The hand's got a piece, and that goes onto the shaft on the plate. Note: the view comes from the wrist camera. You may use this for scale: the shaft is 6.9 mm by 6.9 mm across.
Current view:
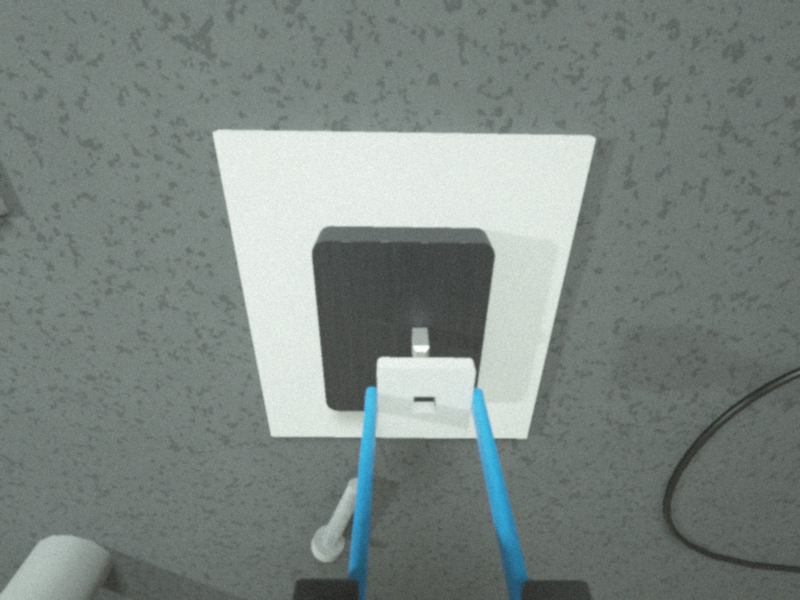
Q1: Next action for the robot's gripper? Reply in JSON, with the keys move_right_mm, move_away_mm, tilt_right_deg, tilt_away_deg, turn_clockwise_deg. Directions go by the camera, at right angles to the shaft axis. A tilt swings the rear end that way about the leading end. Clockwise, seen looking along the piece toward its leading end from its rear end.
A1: {"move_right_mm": 0.1, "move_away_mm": -0.1, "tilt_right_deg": 0, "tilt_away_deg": 0, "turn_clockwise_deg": 0}
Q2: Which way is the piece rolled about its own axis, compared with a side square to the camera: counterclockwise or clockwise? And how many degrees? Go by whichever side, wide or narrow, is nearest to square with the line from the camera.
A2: 6° clockwise
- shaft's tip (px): [421, 354]
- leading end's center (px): [423, 393]
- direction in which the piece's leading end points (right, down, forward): [-0.01, -0.51, 0.86]
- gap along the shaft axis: 25 mm
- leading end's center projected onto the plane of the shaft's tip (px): [420, 354]
